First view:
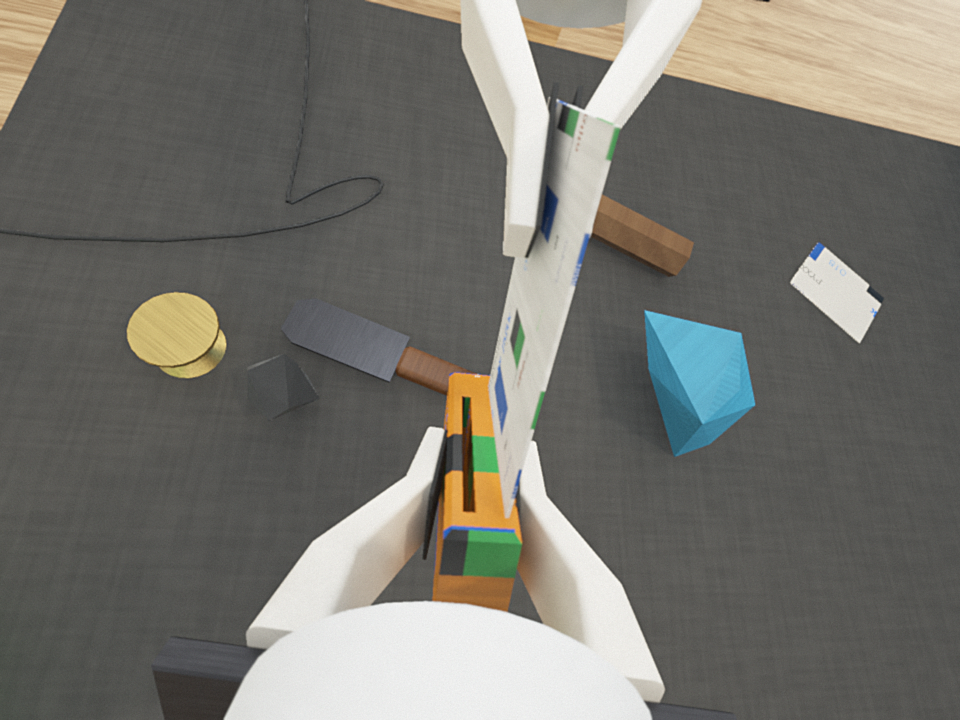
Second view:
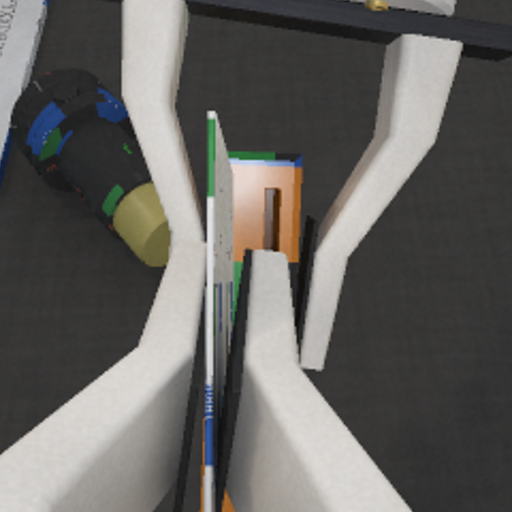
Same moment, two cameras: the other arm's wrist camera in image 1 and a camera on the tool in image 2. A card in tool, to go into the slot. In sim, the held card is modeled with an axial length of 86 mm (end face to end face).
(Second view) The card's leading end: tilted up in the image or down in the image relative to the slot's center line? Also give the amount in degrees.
6 deg down

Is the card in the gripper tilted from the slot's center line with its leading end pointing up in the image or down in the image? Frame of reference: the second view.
down

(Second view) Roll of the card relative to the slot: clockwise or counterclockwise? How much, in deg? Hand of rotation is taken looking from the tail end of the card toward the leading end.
2 deg counterclockwise

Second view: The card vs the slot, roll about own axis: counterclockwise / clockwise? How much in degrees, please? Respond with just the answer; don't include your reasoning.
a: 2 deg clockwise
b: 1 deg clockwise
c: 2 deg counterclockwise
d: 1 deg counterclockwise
c
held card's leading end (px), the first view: (496, 442)

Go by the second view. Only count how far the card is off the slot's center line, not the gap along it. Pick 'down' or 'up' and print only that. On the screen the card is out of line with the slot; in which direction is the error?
up

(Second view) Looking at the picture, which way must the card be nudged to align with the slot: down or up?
Down
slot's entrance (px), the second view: (267, 325)

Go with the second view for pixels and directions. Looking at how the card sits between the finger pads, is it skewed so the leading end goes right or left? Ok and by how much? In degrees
3 deg right
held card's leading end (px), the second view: (230, 308)
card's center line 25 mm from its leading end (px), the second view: (226, 312)
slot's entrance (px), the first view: (467, 443)
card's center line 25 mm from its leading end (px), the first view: (514, 368)

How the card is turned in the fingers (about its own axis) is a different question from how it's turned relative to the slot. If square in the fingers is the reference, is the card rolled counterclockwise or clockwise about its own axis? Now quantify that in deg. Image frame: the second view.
7 deg counterclockwise
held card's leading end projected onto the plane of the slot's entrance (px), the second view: (230, 305)
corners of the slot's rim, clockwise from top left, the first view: (461, 395), (470, 396), (475, 512), (463, 511)
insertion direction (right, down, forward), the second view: [-0.04, 0.07, 1.00]
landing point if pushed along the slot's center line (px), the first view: (494, 453)
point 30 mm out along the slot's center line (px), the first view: (480, 350)
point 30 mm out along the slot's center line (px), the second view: (273, 351)
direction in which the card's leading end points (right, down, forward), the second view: [-0.01, 0.19, 0.98]

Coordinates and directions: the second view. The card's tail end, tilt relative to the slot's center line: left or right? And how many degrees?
2 deg left

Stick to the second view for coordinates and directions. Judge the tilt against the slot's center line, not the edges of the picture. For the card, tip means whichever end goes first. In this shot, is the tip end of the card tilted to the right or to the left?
It's tilted to the right.
